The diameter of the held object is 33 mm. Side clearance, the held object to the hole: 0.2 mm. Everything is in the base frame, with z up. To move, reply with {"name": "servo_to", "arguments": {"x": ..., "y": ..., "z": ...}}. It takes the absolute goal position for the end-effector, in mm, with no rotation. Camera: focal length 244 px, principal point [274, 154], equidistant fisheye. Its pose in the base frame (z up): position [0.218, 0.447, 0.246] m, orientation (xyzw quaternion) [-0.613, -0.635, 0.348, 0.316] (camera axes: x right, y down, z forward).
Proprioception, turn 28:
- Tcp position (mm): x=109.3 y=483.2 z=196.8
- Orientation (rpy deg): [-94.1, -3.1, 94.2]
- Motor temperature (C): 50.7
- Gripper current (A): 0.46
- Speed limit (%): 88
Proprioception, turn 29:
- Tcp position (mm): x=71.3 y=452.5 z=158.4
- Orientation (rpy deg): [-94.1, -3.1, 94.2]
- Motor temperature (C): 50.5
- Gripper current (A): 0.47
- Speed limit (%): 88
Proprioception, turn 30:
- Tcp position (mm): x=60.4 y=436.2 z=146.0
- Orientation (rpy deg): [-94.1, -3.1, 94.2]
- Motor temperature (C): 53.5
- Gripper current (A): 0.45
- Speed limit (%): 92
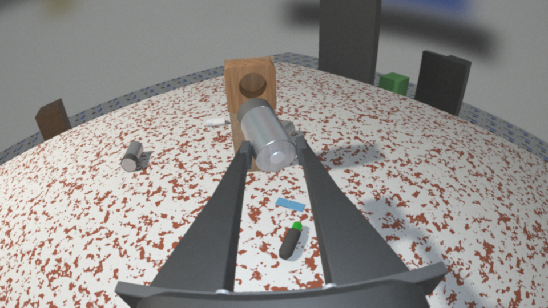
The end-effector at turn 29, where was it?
x=71.3 y=452.5 z=158.4

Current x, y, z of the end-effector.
x=60.4 y=436.2 z=146.0
